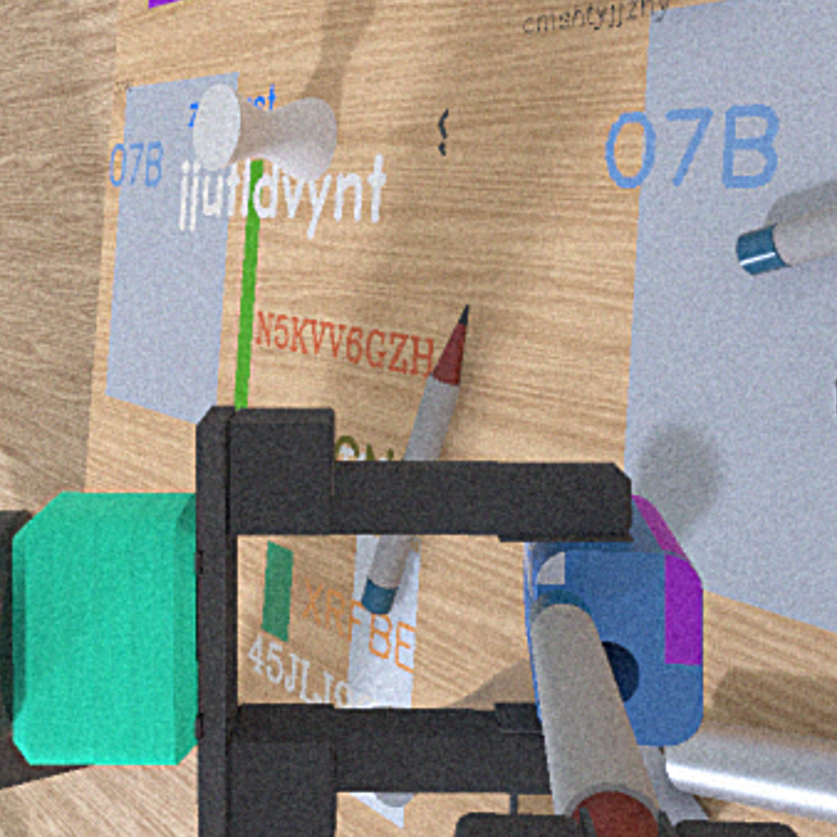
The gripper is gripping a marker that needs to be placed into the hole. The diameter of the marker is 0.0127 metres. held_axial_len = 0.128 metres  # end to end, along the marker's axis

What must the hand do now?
Tilt the marker's back end 6° farther from the camera, pivoting on its leading end. Shift the marker 6.4 mm right and 13.4 mm farther from the camera. Then guide it straight in.
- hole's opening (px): (607, 674)
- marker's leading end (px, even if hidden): (560, 620)
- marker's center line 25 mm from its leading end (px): (568, 655)
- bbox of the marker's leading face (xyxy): [533, 593, 586, 647]
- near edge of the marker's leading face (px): (553, 594)
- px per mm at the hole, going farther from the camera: 4.9
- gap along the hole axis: 1.9 mm
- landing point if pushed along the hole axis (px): (559, 616)
